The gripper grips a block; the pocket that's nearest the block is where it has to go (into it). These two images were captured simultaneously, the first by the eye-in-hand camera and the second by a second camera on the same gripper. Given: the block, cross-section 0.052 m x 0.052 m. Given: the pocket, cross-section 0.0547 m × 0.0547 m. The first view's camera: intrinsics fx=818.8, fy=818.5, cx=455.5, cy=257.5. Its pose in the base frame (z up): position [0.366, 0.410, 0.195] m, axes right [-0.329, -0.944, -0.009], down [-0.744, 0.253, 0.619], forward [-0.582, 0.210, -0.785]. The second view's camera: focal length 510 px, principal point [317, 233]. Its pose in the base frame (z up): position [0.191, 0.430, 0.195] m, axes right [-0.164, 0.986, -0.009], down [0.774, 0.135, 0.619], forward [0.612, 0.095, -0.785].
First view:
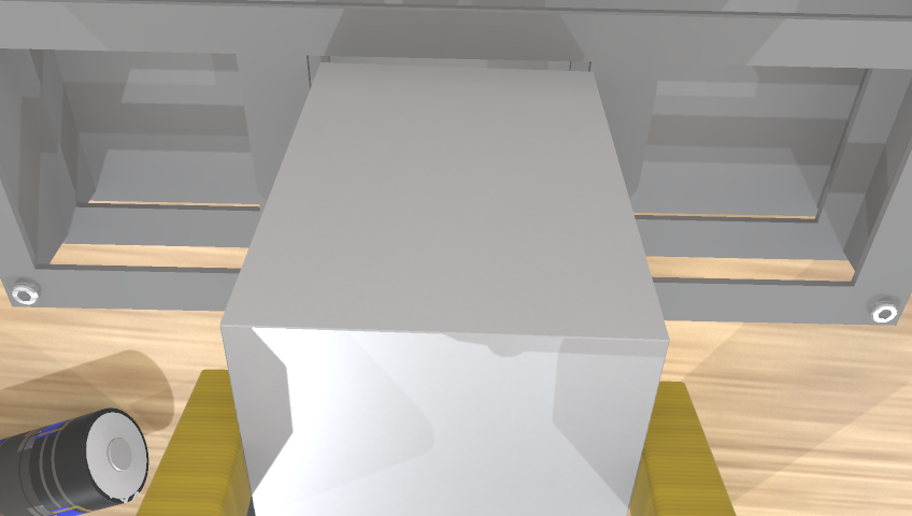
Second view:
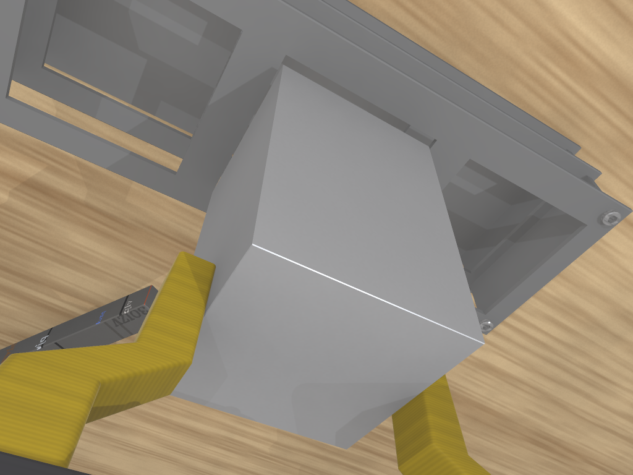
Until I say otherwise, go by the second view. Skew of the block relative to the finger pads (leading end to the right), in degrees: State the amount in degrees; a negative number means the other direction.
-0.6

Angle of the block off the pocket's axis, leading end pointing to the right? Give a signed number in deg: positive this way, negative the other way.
0.5

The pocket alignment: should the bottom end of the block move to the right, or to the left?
Right

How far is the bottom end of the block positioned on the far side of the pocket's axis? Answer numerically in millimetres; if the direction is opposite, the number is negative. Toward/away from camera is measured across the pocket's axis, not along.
0

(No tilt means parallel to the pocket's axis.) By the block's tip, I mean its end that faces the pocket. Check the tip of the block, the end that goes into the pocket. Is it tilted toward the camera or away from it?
Toward the camera

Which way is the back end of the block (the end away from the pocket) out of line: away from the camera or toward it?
Away from the camera
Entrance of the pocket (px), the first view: [447, 179]
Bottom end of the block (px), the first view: [453, 183]
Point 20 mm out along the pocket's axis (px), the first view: [445, 235]
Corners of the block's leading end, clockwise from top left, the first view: [320, 61], [592, 71], [563, 285], [336, 277]
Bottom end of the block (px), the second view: [316, 170]
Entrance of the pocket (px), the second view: [320, 167]
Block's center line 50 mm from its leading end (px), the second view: [312, 278]
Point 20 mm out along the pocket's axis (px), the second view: [320, 201]
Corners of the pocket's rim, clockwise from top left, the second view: [285, 54], [437, 140], [346, 252], [212, 191]
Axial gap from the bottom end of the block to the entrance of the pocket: 2 mm
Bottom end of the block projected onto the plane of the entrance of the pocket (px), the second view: [316, 166]
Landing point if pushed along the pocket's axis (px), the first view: [453, 177]
